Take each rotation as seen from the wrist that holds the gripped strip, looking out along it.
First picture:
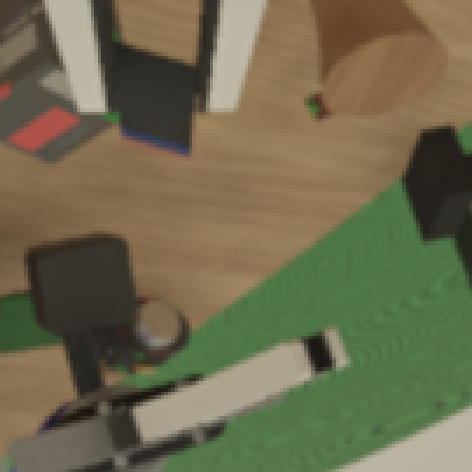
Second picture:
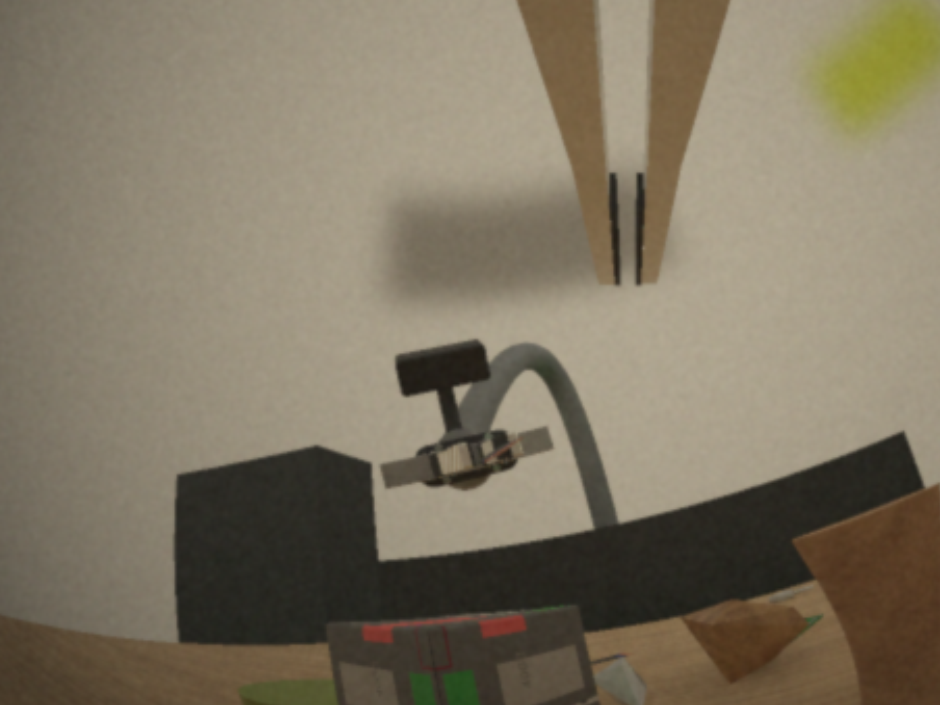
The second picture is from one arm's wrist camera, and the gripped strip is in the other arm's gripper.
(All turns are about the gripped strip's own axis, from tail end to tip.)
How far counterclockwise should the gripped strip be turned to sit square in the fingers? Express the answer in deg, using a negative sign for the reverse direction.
19
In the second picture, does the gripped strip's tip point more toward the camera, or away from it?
toward
